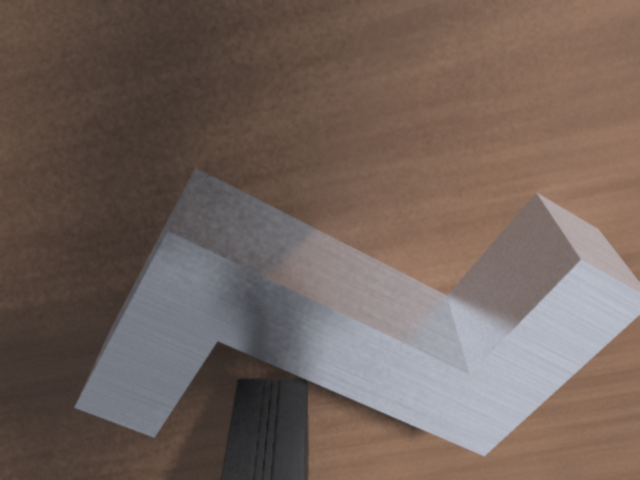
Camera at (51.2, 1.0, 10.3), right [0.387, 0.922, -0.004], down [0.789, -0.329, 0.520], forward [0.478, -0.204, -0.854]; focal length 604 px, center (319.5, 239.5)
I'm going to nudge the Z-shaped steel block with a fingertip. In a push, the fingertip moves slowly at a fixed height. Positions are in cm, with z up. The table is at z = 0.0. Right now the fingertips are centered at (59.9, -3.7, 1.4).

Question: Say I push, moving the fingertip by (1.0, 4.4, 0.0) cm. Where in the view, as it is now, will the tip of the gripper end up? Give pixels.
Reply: (494, 393)

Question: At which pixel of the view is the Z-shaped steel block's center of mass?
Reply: (343, 315)

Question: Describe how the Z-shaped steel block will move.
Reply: It slides, and turns counterclockwise by about 20° (seen from above).
